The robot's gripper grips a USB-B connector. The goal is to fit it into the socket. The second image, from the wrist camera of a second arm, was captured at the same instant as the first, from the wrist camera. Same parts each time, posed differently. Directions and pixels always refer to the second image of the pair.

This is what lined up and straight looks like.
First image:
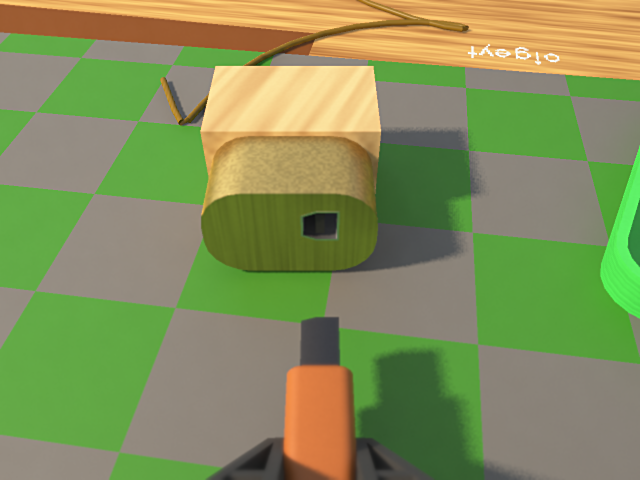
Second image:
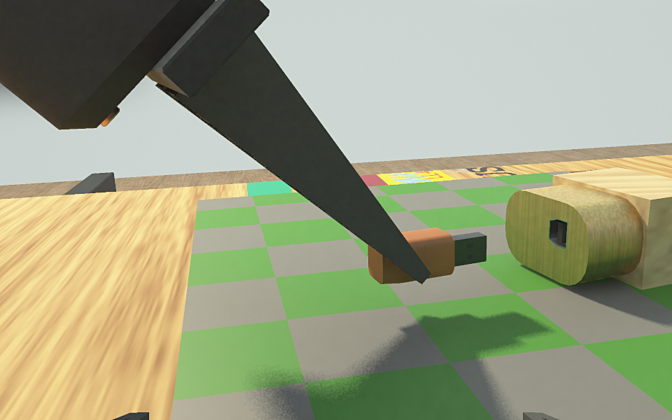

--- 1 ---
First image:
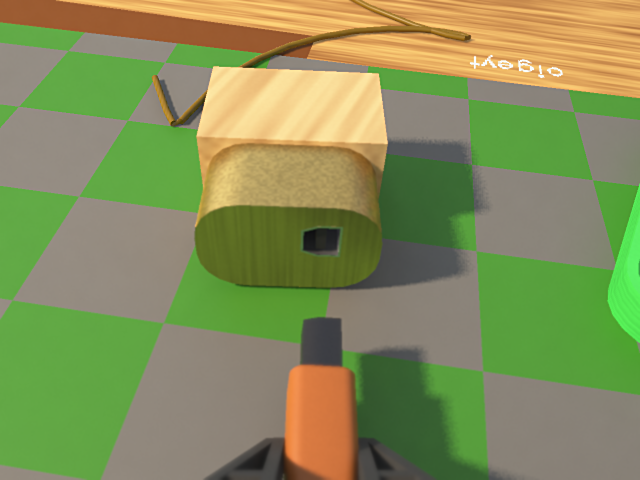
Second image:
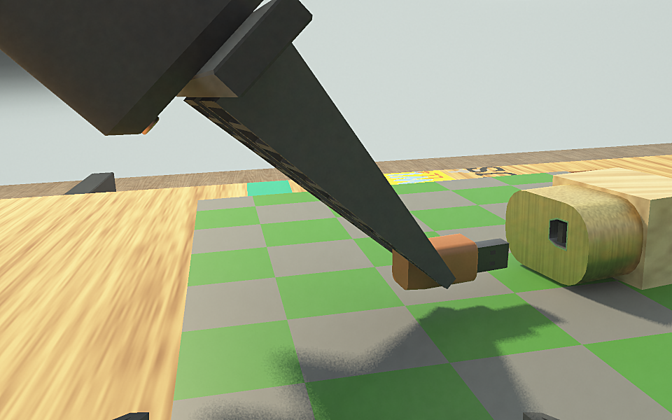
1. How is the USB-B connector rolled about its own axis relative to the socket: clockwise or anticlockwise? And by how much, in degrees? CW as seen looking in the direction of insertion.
3° clockwise
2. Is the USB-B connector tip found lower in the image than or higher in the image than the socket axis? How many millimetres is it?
3 mm lower
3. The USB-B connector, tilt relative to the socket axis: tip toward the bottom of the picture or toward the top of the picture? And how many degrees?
0°
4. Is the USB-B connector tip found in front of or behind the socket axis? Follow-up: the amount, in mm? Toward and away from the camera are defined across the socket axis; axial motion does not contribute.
1 mm behind
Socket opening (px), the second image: (558, 232)

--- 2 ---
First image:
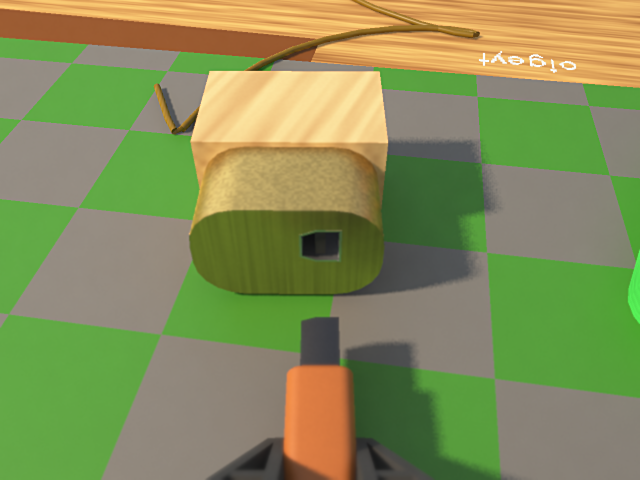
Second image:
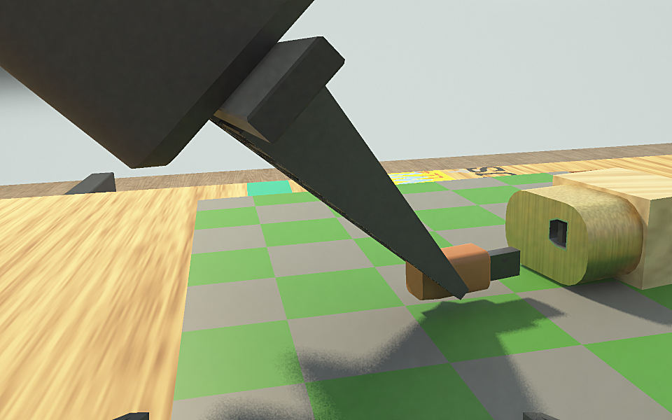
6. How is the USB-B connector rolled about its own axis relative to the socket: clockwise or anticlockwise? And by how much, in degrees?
0°
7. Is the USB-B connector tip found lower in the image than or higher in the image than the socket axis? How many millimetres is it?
6 mm lower
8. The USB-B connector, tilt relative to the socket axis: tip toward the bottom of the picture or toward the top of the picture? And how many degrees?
1° up
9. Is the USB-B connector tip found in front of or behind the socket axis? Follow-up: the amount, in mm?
2 mm behind
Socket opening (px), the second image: (558, 232)
